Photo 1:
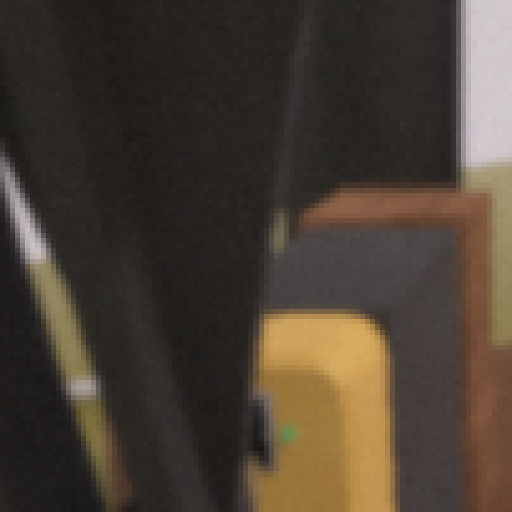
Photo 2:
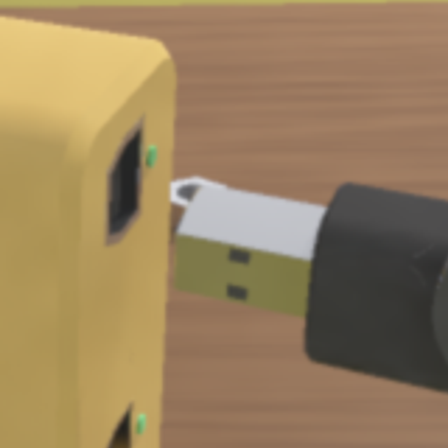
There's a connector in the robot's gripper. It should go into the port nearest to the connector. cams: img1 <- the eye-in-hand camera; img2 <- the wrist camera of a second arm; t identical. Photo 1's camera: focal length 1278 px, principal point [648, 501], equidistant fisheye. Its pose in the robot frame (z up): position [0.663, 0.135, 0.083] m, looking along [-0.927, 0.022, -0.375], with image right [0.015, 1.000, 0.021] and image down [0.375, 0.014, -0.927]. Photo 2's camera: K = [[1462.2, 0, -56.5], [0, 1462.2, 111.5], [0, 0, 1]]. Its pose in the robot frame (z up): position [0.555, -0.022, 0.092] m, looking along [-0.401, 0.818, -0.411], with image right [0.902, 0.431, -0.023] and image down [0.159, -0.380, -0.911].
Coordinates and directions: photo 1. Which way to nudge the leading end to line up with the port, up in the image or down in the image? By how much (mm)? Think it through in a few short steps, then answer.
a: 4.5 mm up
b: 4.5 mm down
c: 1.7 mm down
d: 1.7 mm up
Leading end at [230, 483], port at [237, 433]
Gap along the axis ≈ 5.7 mm
Pushed straight in, it lands at [244, 467]
Its miss has a component of 34.4 px down in the image
Scale that way ≈ 7.68 px/mm
Offset = 34.4 / 7.68 = 4.5 mm
Answer: a
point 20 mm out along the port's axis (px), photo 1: [184, 493]
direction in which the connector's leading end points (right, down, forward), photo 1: [0.00, -0.37, 0.93]
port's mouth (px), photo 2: [124, 186]
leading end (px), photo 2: [186, 241]
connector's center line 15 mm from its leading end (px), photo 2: [359, 277]
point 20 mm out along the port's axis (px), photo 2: [354, 231]
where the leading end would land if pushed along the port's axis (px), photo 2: [125, 228]
